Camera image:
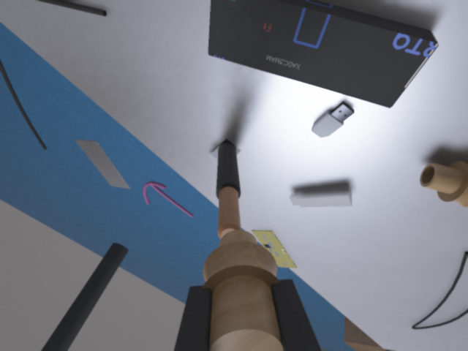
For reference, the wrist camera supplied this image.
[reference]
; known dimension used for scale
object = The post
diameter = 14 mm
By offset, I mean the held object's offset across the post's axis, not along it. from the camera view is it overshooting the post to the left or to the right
to the right
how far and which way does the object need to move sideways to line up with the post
4.4 mm left
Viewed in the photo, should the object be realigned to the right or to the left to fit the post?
Left
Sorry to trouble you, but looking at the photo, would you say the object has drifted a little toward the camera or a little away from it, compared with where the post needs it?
toward
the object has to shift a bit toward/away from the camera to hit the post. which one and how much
away, 8.2 mm
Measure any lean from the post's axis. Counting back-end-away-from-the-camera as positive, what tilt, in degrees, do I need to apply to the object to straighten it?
5.1 degrees
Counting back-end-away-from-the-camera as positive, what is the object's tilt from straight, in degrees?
-5.1 degrees
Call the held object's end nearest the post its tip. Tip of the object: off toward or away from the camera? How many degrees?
Away, 5.1°
